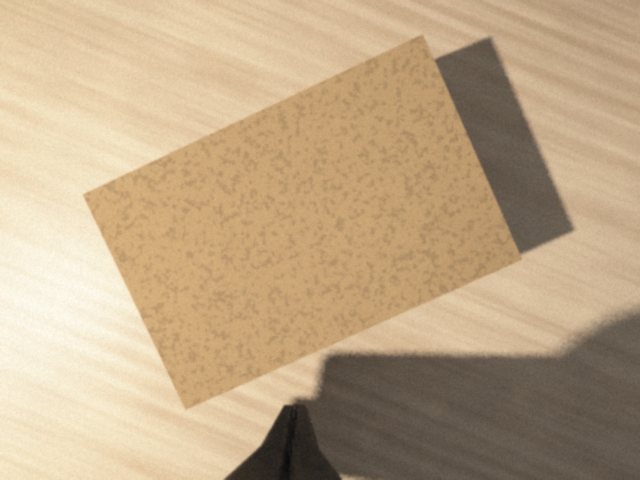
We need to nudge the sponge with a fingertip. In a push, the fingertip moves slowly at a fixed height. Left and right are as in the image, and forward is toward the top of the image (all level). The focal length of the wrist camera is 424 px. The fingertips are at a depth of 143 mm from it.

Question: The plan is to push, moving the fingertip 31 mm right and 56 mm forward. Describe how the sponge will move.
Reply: It slides, and turns counterclockwise by about 20° (seen from above).

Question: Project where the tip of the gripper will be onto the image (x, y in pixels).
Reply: [388, 260]

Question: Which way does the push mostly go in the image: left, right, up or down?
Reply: up

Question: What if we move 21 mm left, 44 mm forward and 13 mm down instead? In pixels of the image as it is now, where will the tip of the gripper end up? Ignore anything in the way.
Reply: [239, 289]

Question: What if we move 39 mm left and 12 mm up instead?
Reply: [167, 442]
